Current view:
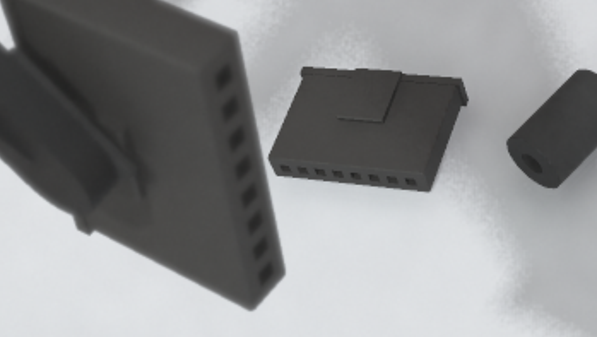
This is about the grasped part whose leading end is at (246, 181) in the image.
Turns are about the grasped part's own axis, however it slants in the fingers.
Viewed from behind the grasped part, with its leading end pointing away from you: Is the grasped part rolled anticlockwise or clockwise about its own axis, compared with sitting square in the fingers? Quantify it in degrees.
6 degrees anticlockwise
